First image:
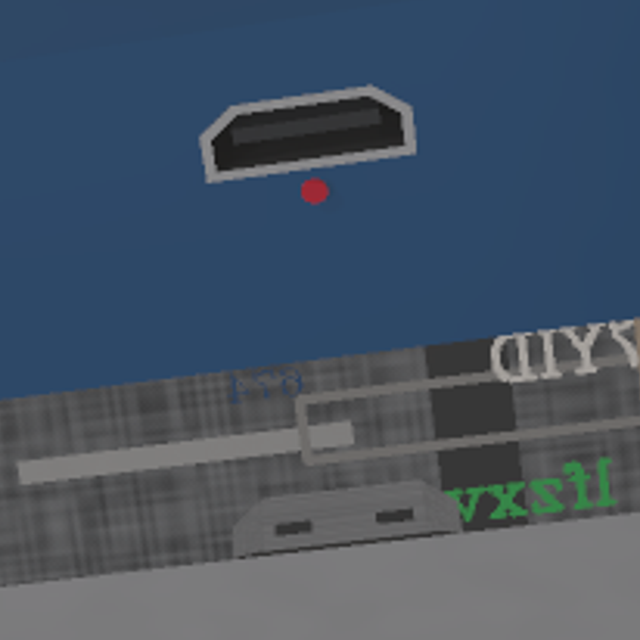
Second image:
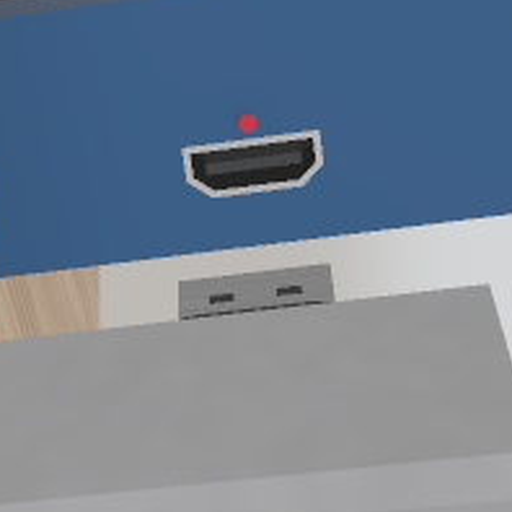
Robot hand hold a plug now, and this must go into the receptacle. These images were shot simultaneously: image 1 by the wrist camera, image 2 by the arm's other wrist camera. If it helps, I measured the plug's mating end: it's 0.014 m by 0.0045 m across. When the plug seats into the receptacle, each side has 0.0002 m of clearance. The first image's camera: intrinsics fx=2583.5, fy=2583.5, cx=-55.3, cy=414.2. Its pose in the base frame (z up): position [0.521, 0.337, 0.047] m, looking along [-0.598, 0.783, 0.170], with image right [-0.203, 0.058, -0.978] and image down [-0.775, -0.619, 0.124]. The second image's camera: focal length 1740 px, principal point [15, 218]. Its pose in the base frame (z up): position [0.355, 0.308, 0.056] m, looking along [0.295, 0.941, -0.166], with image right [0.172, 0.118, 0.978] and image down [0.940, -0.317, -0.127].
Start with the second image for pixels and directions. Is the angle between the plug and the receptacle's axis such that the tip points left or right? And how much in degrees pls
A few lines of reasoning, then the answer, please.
Tip at [256, 291]
10 mm back along its center line: [260, 349]
If it were straight, that would be at [258, 332]
The difference has a component of 1.6 px right
At about 11.45 px/mm, that's 1.6 / 11.45 = 0.1 mm
Its rear end leans asin(0.1 / 10) = 1° that way, so its tip points left
So: 1° left
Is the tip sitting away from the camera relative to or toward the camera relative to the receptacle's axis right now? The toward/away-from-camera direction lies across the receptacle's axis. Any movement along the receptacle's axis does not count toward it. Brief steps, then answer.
The second image: tip at [256, 291], receptacle at [253, 165]
The first image: tip at [345, 518], receptacle at [306, 132]
Let g be the gap along the axis, d the offset away from the second image's camera, and s the offset to the right in the second image
s ≈ -0.1 mm
In the second image it looks 11.7 mm out along the axis: 0.29 g + 0.96 d = 11.7
In the first image it looks 24.2 mm out along the axis: 0.53 g - 0.84 d - 0.05 s = 24.2
Solving: g = 43.9 mm, d = -1.1 mm
So: Toward
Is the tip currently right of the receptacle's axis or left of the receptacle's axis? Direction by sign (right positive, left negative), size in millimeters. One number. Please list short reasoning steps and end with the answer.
Tip at [256, 291], receptacle at [253, 165]
Gap along the axis ≈ 43.8 mm
Pushed straight in, it lands at [252, 157]
Its miss has a component of 1.1 px left
Scale that way ≈ 8.62 px/mm
Offset = 1.1 / 8.62 = 0.1 mm
So: -0.1
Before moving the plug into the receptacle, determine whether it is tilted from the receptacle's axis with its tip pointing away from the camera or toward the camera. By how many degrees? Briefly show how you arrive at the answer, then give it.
Tip at [256, 291]
10 mm back along its center line: [260, 349]
If it were straight, that would be at [258, 332]
The difference has a component of 18.2 px away from the camera
At about 10.56 px/mm, that's 18.2 / 10.56 = 1.7 mm
Its rear end leans asin(1.7 / 10) = 10° that way, so its tip points toward the camera
So: 10° toward
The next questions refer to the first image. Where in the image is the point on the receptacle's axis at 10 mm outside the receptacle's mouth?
[313, 205]
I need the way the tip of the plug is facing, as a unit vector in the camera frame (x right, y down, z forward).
[0.09, -0.48, 0.88]
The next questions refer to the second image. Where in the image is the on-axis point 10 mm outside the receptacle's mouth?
[254, 191]
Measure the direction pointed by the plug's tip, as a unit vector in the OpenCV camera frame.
[0.09, -0.48, 0.88]
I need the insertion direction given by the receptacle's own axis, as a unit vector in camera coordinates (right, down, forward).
[0.12, -0.32, 0.94]
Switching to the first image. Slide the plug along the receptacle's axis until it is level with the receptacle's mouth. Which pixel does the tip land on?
[308, 143]
